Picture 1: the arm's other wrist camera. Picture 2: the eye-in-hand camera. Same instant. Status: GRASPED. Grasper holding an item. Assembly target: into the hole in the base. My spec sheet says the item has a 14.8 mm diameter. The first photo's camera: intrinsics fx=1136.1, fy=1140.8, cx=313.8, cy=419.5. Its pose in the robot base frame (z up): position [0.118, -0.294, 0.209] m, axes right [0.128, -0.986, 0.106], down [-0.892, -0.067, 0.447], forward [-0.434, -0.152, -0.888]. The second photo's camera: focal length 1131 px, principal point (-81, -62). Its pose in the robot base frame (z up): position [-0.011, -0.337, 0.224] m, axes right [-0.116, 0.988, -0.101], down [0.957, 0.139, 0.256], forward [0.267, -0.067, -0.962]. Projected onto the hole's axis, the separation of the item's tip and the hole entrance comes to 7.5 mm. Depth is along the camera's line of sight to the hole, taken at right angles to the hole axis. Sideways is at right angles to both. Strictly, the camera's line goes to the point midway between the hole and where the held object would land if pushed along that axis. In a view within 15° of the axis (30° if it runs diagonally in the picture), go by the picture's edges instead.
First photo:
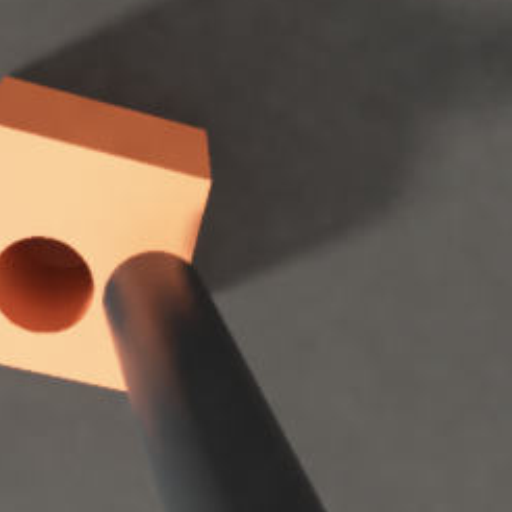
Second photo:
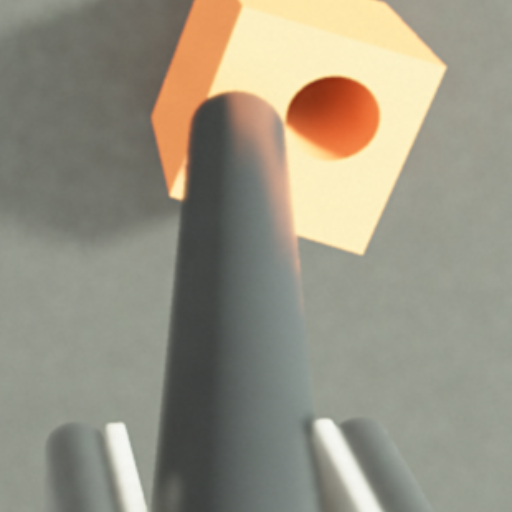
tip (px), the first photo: (154, 300)
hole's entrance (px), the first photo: (42, 286)
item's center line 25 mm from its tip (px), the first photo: (184, 372)
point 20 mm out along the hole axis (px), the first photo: (26, 338)
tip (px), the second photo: (236, 134)
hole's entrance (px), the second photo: (332, 118)
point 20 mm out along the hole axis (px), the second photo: (366, 174)
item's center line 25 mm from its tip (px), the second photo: (236, 206)
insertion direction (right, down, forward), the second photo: [0.10, -0.26, 0.96]
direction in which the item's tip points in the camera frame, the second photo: [0.26, -0.24, 0.94]
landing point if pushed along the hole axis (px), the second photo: (229, 114)
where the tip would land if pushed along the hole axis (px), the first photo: (155, 282)

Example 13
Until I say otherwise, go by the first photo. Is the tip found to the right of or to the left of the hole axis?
right

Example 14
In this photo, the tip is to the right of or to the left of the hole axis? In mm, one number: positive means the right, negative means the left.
16.0
